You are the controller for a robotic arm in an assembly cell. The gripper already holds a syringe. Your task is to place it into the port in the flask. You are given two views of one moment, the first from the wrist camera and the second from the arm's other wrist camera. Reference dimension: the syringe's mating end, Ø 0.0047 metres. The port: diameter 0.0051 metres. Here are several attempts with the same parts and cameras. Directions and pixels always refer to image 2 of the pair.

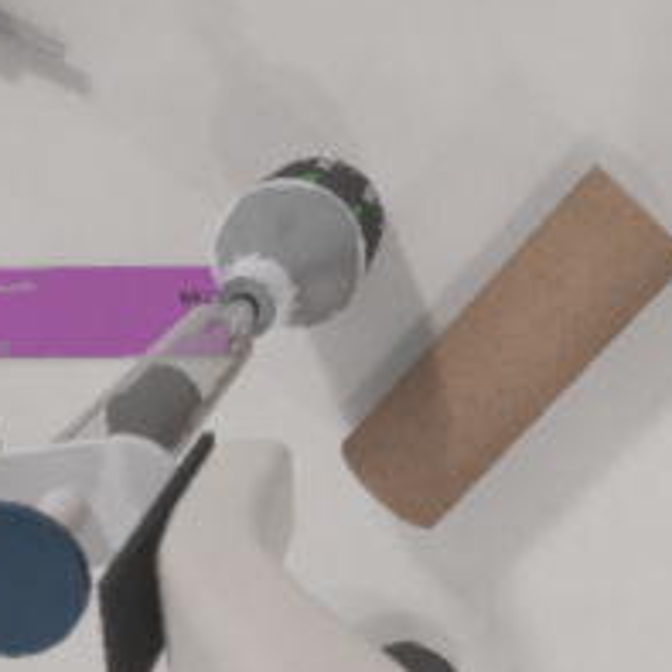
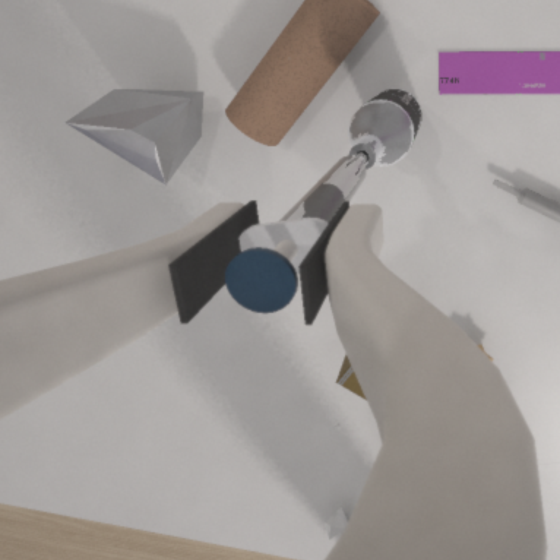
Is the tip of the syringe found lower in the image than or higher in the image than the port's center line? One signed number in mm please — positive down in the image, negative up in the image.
0
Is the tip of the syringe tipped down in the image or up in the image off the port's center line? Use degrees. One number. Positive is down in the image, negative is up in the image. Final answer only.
0
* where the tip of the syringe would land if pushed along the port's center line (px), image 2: x=362, y=157
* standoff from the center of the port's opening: 1 mm

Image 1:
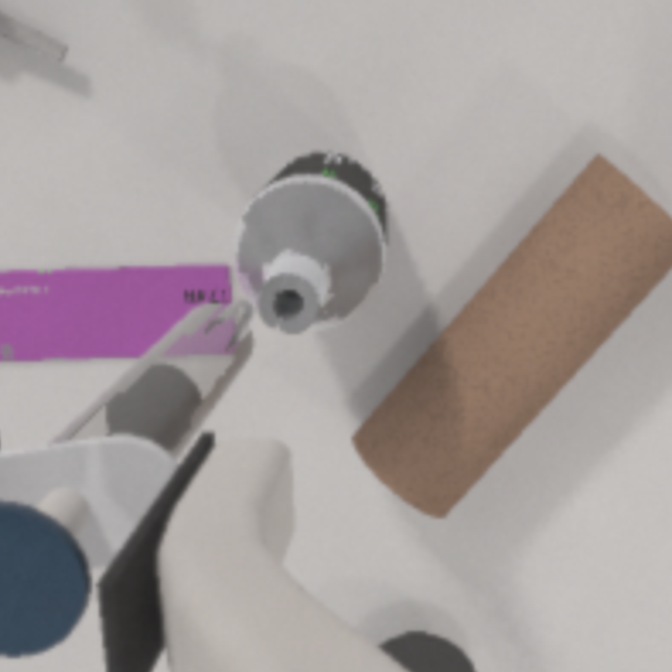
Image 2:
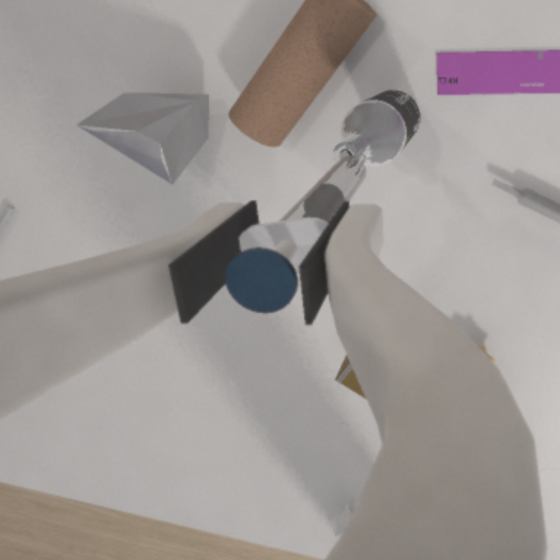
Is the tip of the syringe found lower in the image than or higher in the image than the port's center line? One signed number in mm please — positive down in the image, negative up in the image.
0
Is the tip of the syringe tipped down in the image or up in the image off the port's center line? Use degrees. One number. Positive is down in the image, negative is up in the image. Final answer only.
0
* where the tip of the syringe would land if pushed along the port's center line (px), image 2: x=363, y=155
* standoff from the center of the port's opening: 4 mm

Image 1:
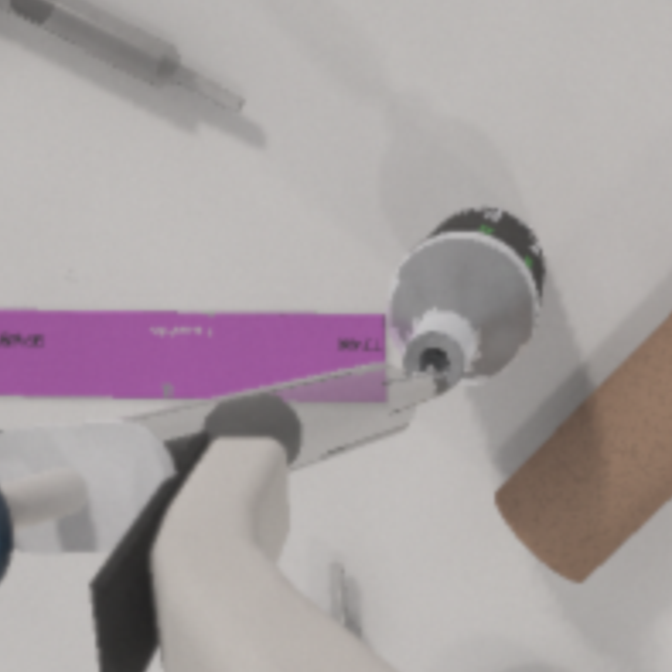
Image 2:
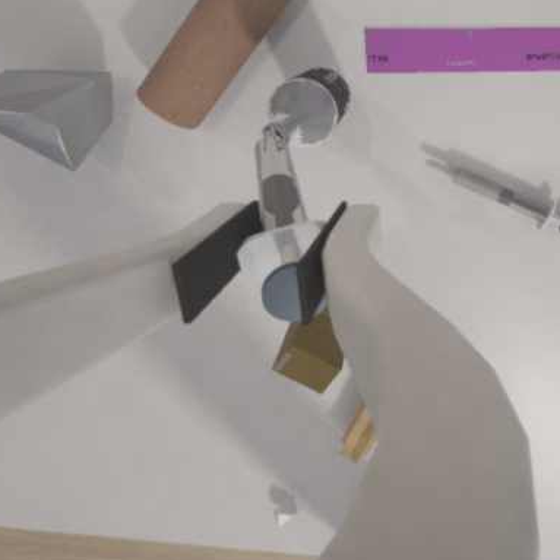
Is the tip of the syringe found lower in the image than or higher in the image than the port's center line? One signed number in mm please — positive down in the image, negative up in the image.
-2
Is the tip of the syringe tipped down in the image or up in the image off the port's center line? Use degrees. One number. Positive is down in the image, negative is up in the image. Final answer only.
-6
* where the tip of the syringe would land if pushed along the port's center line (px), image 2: x=271, y=130
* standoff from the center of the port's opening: 4 mm

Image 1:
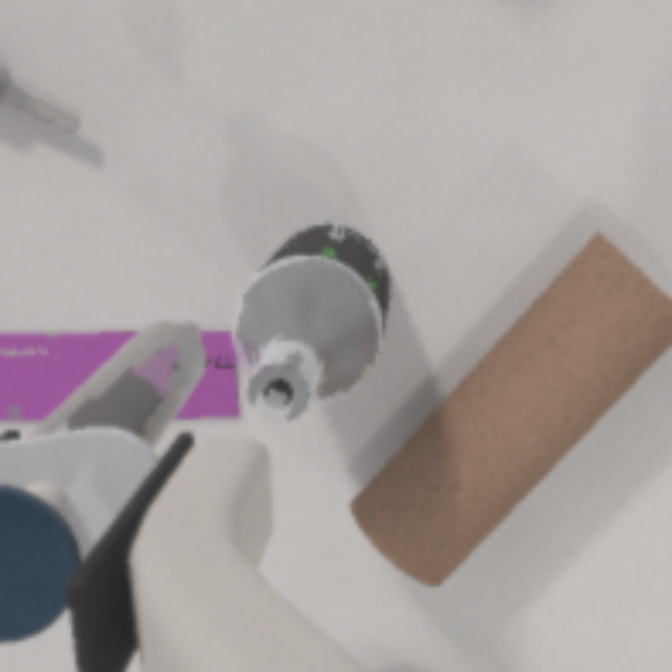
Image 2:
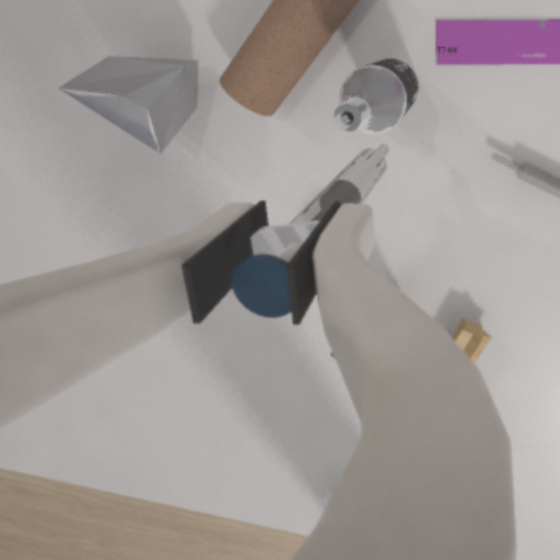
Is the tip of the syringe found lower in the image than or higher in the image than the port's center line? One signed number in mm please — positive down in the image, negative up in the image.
11
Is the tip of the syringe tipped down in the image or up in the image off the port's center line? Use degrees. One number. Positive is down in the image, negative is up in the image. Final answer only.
-2
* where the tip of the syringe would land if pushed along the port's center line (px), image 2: x=385, y=147
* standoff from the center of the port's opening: 2 mm

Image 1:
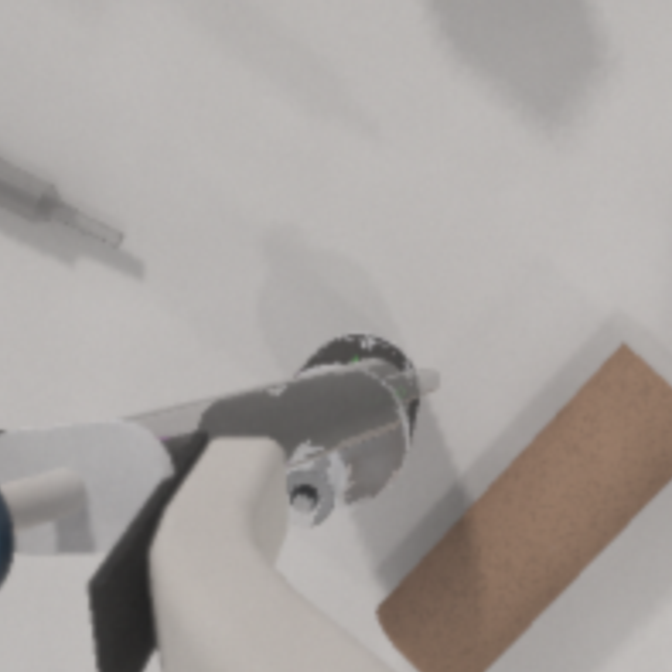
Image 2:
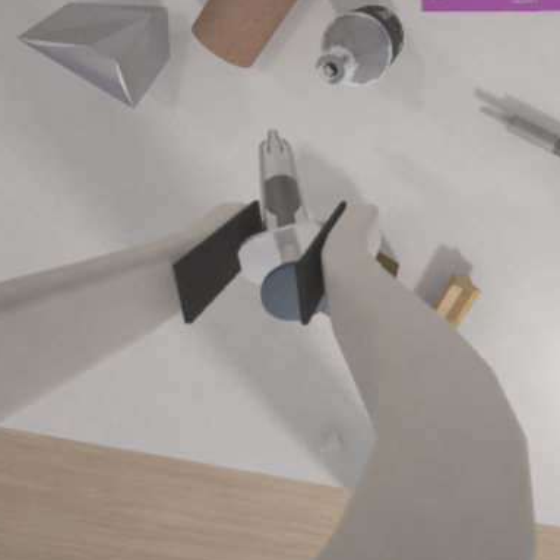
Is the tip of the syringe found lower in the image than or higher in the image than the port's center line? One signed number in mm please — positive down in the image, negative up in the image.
21
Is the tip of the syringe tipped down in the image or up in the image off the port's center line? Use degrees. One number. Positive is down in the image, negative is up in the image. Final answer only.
-2
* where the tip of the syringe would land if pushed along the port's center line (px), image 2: x=278, y=128
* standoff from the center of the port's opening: 6 mm

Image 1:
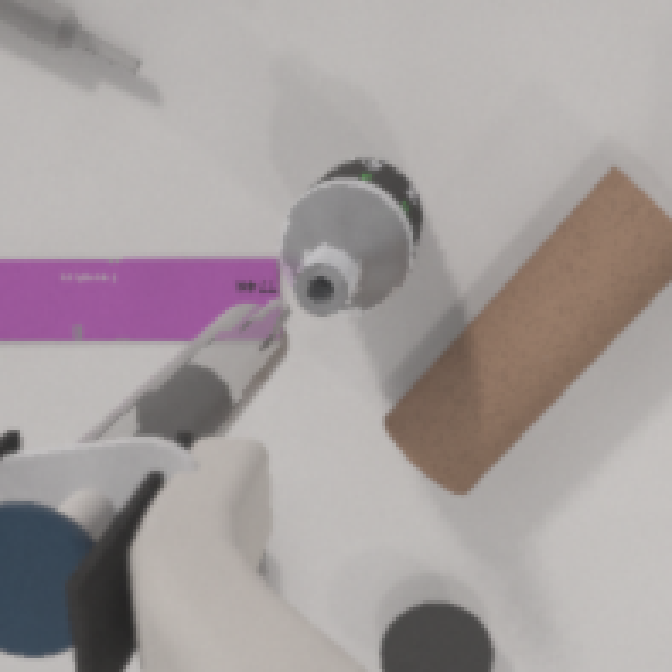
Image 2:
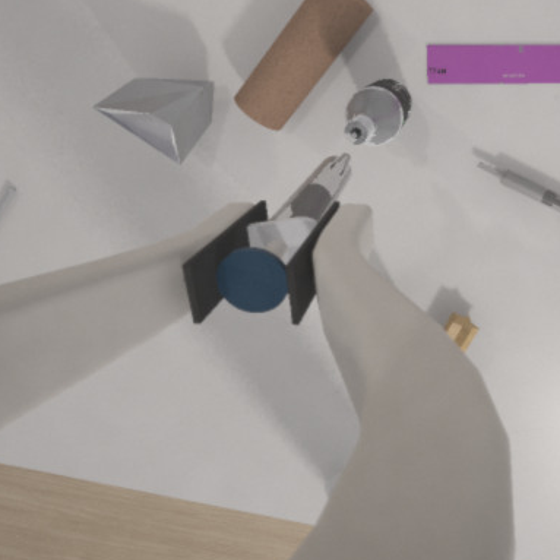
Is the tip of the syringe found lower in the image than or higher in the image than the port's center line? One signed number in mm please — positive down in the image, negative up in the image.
3
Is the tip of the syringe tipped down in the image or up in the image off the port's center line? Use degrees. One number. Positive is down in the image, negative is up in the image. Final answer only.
0
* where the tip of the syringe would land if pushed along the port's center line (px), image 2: x=362, y=140
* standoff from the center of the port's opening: 33 mm
